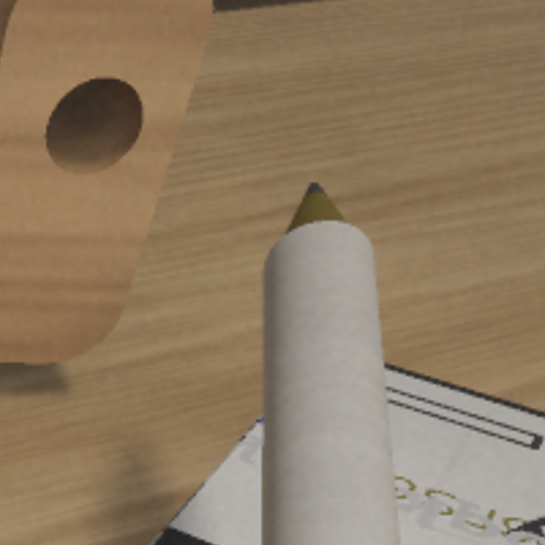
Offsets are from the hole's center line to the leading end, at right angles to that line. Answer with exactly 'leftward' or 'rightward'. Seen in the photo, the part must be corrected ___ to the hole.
leftward
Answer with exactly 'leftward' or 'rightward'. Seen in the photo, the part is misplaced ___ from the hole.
rightward
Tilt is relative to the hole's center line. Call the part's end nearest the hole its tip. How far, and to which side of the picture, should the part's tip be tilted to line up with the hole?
17° to the left
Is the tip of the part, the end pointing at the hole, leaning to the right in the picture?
Yes
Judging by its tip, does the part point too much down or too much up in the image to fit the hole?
up
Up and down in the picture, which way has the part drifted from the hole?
Down
